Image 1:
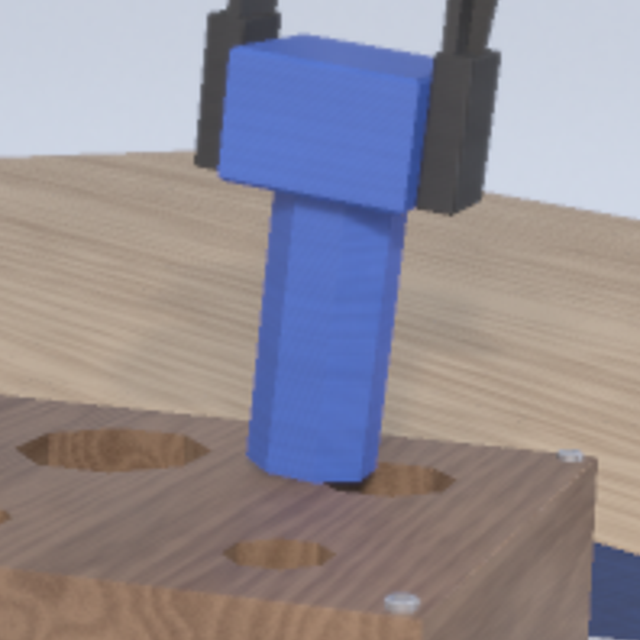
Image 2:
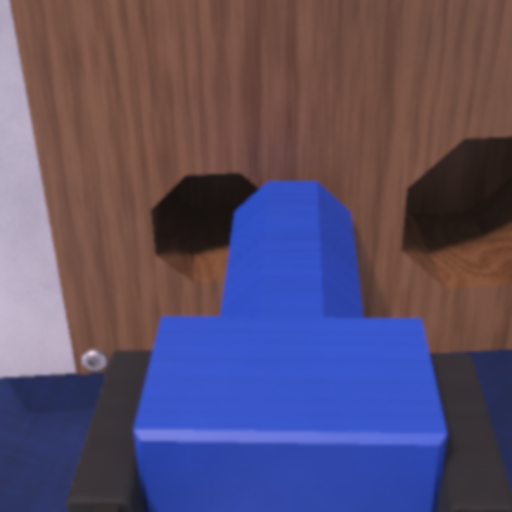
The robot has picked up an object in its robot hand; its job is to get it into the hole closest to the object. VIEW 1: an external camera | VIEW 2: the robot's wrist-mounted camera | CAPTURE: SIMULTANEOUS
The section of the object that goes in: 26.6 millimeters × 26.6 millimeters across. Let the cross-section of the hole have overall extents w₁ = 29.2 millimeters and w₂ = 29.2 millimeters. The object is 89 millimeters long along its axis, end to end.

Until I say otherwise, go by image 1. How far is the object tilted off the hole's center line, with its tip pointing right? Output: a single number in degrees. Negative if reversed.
-5
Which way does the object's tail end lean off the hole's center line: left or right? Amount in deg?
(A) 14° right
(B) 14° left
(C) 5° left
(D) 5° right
D
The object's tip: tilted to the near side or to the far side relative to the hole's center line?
Far side
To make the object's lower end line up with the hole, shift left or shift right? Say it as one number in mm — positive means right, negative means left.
16.5
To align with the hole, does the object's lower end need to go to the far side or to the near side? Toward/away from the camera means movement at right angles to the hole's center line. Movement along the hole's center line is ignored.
Near side
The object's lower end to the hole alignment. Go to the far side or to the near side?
Near side
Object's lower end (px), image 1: (311, 462)
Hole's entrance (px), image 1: (386, 479)
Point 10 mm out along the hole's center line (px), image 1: (387, 434)
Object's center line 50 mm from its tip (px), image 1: (336, 240)
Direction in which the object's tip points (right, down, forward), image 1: [-0.14, 0.93, 0.33]
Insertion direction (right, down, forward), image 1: [-0.04, 0.96, 0.27]
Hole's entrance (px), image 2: (215, 229)
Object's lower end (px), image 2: (292, 232)
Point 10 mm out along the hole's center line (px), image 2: (217, 252)
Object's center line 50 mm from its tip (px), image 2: (290, 368)
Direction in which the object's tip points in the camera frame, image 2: [0.04, -0.51, 0.86]
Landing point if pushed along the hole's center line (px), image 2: (291, 228)
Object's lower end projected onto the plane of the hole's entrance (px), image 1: (311, 470)
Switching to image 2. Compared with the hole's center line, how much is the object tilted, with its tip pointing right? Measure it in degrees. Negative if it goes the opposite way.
6
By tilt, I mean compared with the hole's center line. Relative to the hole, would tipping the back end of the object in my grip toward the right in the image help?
Yes
